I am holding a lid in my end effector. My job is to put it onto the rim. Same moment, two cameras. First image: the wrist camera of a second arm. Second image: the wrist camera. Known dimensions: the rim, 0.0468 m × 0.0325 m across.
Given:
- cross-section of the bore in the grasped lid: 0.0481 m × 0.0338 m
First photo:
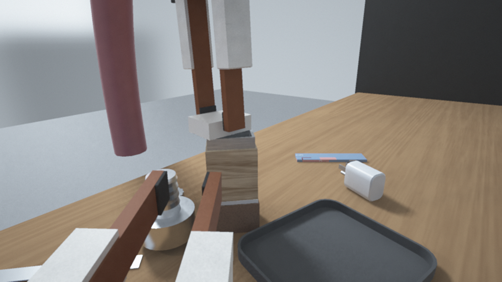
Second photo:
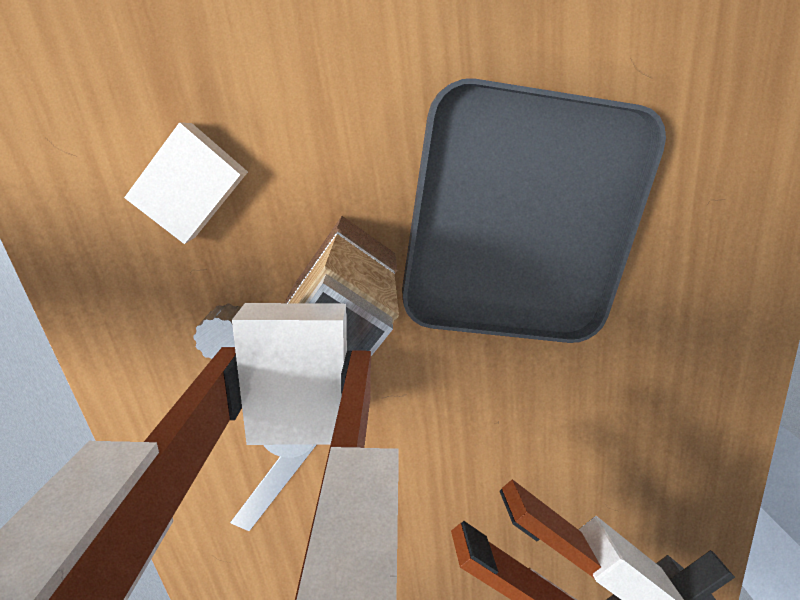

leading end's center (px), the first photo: (220, 130)
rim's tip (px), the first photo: (230, 133)
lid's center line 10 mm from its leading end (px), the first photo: (220, 121)
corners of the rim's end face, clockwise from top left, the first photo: (207, 129), (251, 127), (255, 137), (206, 139)
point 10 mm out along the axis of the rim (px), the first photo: (229, 123)
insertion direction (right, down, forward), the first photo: [0.01, 0.94, 0.33]
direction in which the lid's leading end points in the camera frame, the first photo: [0.01, 0.95, 0.32]
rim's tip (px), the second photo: (324, 351)
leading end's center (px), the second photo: (299, 364)
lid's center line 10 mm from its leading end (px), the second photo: (295, 377)
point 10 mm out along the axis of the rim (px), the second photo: (322, 363)
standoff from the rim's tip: 1 mm
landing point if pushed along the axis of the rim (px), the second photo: (300, 362)
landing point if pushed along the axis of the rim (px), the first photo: (220, 132)
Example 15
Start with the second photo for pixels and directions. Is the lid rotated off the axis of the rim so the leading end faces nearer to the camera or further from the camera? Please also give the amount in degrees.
0.7 degrees further
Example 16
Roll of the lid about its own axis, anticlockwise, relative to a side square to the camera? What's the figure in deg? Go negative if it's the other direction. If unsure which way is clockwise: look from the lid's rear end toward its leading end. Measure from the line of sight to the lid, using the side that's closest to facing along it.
19.4
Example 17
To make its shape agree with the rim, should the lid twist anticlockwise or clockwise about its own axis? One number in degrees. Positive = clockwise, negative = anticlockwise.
35.2
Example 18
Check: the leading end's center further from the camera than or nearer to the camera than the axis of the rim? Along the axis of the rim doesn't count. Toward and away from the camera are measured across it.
further
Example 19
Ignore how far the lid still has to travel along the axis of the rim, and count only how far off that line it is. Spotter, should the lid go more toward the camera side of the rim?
Yes
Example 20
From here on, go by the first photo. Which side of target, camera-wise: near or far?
Far.
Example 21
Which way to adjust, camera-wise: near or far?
Near.
